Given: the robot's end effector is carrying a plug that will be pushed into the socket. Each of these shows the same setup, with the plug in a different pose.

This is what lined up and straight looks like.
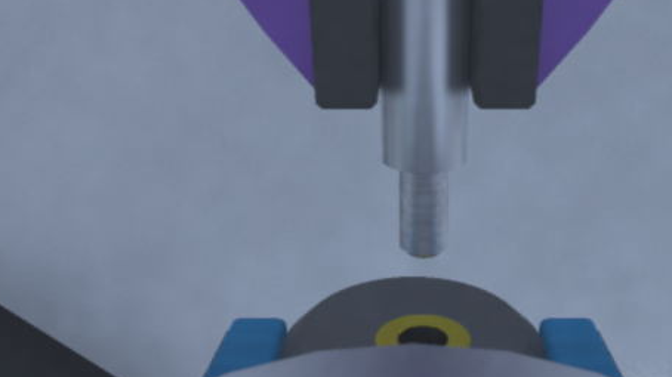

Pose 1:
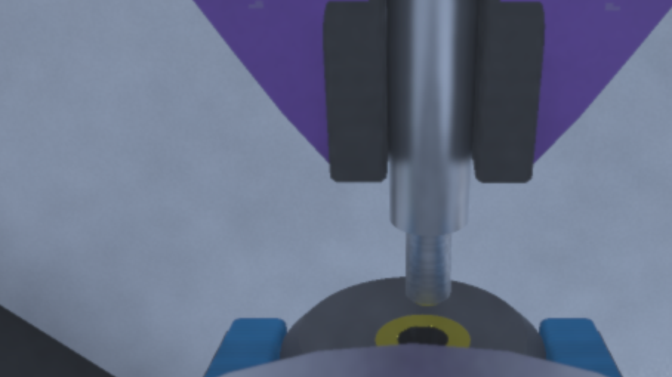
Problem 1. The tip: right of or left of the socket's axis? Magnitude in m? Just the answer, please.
0.0005 m right
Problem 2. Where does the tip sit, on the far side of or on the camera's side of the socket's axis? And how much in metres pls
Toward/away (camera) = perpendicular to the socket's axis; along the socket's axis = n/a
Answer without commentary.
0.0040 m to the far side
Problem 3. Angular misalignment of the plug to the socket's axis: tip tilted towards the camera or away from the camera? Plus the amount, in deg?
2.7 degrees away

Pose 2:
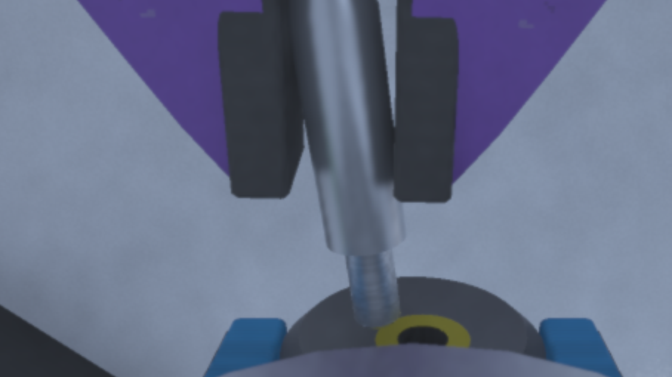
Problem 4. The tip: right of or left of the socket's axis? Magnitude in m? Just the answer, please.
0.0053 m left
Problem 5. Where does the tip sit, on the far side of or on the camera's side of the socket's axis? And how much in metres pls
0.0003 m to the far side
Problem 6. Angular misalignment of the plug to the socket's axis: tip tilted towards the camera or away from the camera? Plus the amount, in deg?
0.6 degrees towards

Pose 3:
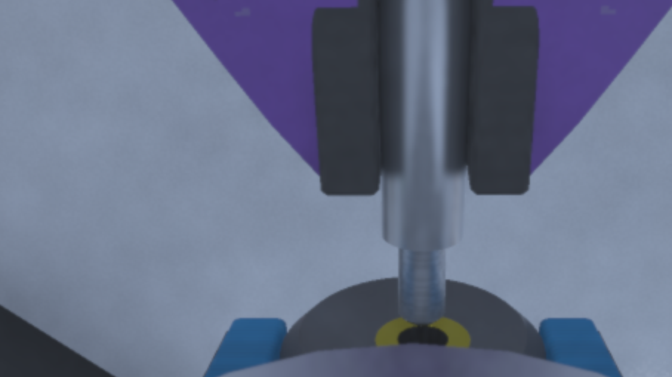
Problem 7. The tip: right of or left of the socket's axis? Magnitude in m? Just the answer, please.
0.0002 m left
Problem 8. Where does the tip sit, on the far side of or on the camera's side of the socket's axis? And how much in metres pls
0.0001 m to the far side
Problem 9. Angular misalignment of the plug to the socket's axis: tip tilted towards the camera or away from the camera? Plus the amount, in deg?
0.1 degrees away

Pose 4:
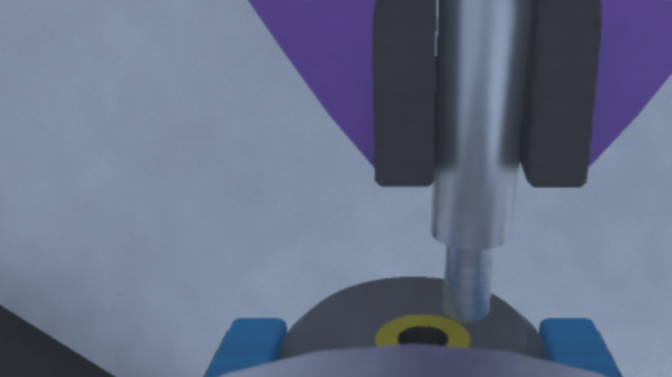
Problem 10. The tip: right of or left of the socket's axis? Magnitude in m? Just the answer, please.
0.0050 m right
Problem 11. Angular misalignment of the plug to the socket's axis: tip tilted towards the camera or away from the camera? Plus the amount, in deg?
1.4 degrees away

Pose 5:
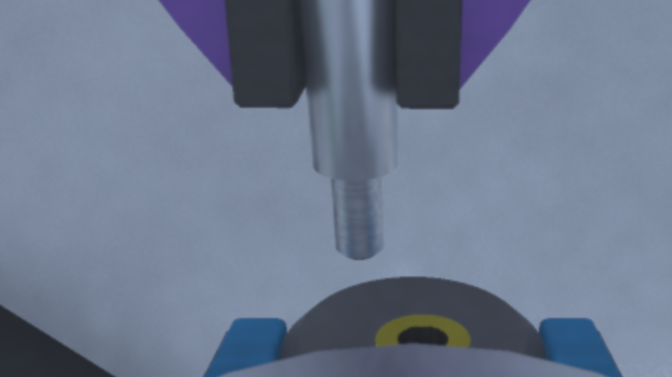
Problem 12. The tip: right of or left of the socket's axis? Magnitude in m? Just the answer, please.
0.0072 m left
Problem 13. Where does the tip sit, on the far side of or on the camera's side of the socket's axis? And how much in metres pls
0.0000 m
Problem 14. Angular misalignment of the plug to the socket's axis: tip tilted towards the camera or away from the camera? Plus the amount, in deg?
4.4 degrees away

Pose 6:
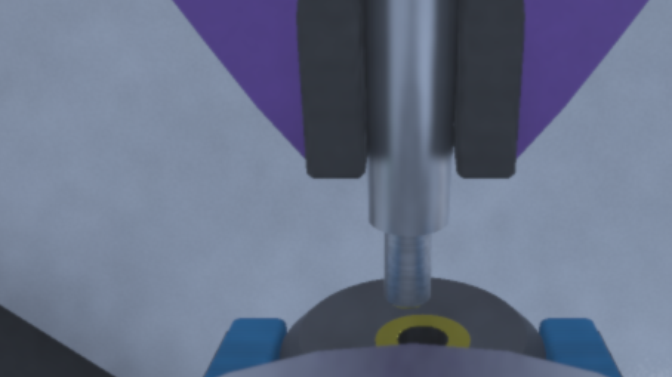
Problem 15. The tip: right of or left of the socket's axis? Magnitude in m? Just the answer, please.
0.0019 m left
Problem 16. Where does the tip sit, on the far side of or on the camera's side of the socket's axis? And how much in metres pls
0.0014 m to the far side
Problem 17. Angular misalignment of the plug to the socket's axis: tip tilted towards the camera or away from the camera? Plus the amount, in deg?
2.0 degrees away

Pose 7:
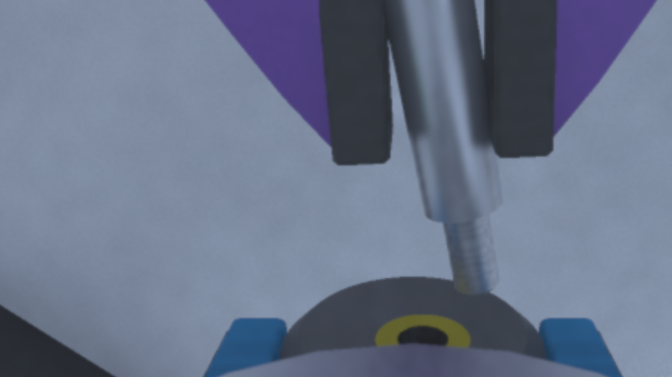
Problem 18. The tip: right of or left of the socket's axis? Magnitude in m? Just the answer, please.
0.0065 m right
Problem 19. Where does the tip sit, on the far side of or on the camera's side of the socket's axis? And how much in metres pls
0.0032 m to the far side
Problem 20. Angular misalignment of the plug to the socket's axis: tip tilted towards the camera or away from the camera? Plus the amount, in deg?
0.6 degrees away
